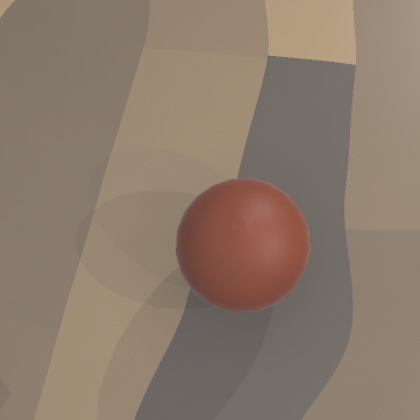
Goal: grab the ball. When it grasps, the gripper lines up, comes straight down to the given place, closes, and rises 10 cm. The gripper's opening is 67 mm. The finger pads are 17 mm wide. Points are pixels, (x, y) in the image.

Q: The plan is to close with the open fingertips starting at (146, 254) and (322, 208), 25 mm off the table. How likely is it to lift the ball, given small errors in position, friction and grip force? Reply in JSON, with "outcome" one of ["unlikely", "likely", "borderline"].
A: {"outcome": "likely"}
